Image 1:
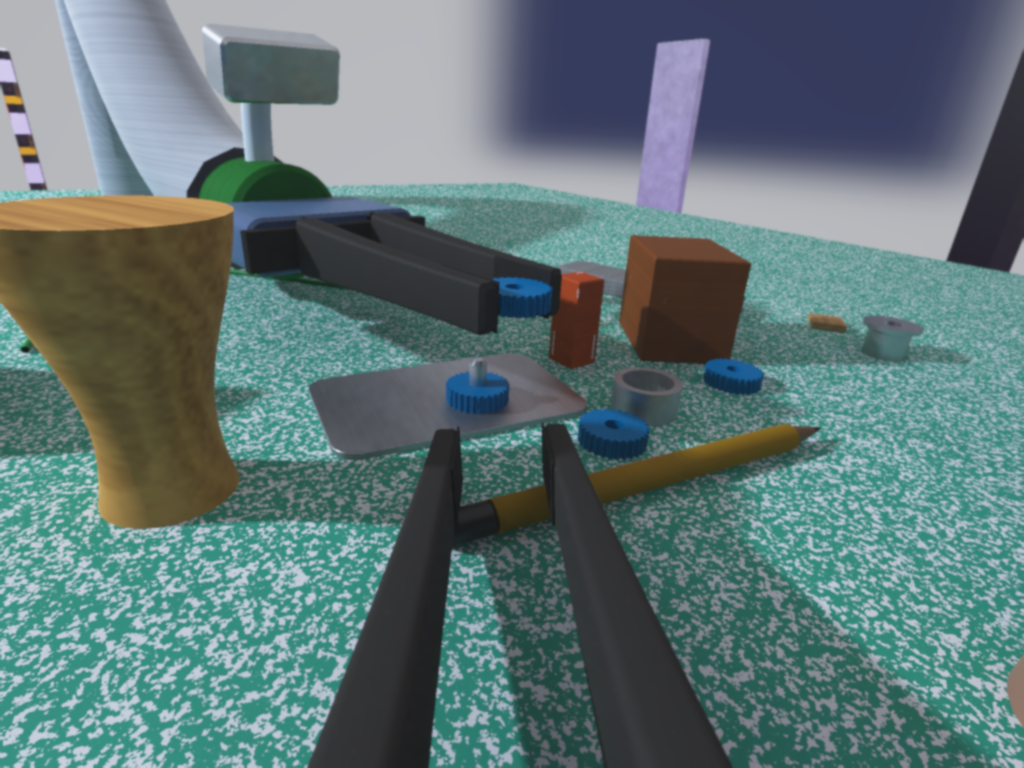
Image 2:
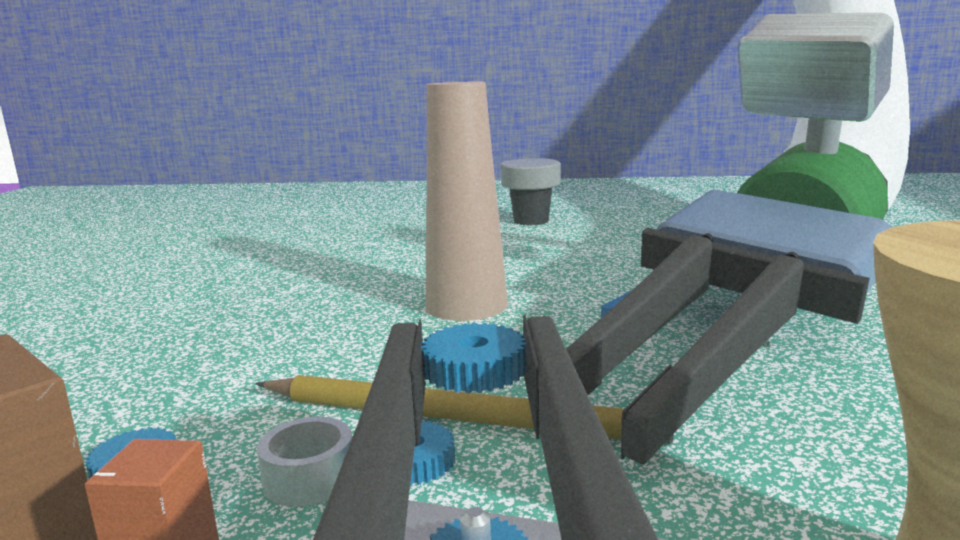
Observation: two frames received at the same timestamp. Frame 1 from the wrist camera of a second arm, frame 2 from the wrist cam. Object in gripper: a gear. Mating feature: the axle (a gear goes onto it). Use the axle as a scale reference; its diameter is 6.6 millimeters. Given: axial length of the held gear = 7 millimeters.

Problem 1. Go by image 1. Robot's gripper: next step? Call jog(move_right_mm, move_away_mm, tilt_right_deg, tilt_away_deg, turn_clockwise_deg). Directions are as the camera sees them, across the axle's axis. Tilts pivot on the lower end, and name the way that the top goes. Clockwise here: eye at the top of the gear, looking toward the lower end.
jog(-12.1, 14.6, 0, 0, 0)
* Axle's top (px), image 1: (478, 359)
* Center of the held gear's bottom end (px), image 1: (514, 306)
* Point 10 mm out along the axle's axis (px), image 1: (479, 334)
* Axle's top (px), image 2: (474, 511)
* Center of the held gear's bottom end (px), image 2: (474, 369)
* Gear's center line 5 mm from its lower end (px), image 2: (474, 349)
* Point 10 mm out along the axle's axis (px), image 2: (472, 472)
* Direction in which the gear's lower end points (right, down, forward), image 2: [0.03, 0.96, 0.29]
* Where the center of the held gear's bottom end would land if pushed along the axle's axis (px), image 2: (479, 463)
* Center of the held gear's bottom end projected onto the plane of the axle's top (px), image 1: (510, 376)

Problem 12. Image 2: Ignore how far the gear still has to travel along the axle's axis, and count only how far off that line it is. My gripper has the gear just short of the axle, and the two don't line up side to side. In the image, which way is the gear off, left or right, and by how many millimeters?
Right, 1.6 mm

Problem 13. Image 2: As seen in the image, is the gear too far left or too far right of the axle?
Too far right
